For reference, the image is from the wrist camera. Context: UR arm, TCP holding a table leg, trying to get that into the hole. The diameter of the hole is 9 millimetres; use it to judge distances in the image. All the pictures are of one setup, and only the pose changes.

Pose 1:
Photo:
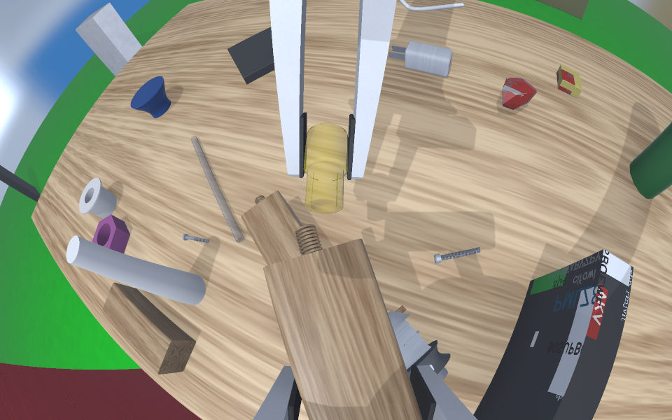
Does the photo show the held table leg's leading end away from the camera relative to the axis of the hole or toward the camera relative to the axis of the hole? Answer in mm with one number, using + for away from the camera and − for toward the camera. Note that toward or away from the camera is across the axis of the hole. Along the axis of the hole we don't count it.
4
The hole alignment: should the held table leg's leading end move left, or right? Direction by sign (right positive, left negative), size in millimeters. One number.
6
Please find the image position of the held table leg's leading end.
[304, 228]
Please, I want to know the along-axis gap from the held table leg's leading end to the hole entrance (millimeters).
7 mm

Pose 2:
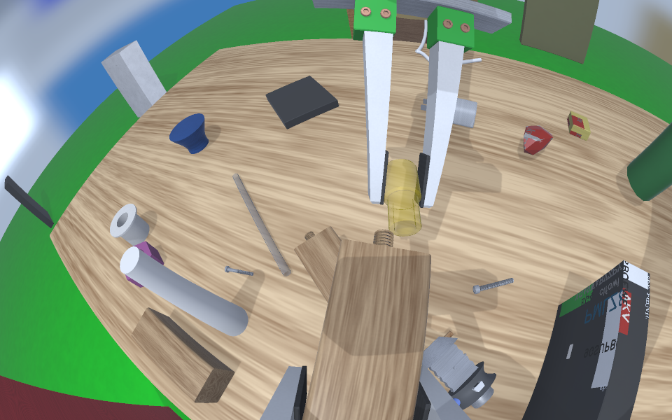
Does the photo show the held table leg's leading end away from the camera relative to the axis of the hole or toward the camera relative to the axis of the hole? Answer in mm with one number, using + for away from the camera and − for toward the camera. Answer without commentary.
-2
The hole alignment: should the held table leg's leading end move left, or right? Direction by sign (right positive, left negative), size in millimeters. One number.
9
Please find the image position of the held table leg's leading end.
[384, 234]
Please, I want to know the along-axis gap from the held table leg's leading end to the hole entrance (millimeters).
3 mm

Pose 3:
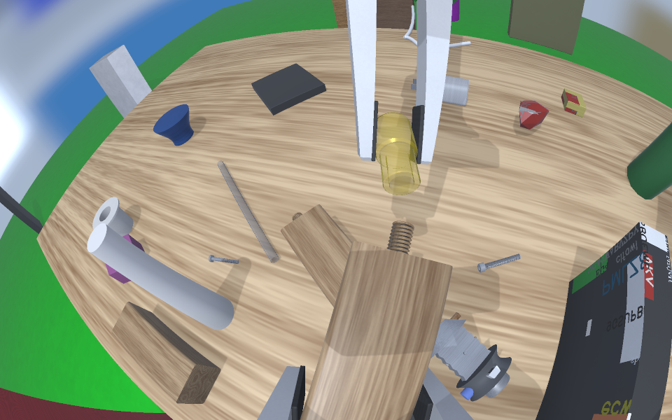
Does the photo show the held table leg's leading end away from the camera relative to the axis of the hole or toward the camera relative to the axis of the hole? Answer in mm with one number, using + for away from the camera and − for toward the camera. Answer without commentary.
7
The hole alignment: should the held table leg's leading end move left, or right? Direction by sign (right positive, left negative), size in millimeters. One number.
1
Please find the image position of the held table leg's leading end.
[403, 224]
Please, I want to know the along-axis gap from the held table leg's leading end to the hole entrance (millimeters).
12 mm

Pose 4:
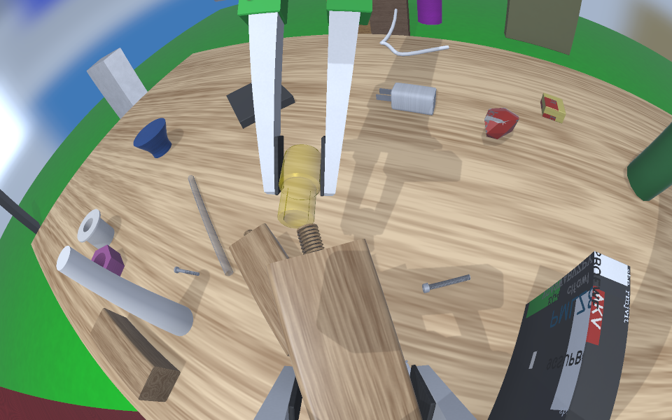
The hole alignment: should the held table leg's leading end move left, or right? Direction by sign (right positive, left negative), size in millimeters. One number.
-4
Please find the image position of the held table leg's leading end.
[306, 227]
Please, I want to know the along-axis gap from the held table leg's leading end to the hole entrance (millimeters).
3 mm
